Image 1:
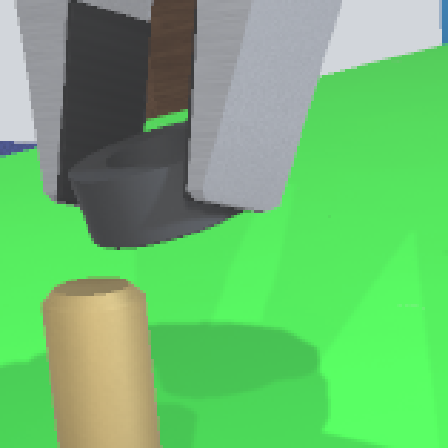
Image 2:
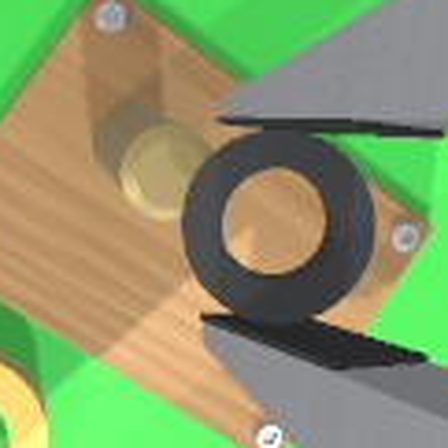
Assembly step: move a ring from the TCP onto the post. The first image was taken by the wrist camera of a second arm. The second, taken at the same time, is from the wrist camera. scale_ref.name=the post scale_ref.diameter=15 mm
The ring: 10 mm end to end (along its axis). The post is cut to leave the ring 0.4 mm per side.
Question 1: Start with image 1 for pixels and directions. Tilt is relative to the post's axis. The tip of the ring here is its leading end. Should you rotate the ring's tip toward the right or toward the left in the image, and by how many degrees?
Toward the left, 13.2°
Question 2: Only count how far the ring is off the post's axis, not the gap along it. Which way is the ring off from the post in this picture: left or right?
right
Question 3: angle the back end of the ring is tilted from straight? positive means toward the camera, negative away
+3.3°
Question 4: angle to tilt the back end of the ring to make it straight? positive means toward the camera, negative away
-3.3°
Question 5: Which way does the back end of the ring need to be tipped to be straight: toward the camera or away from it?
The back end needs to be tipped away from the camera.
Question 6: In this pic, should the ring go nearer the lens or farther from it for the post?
Nearer
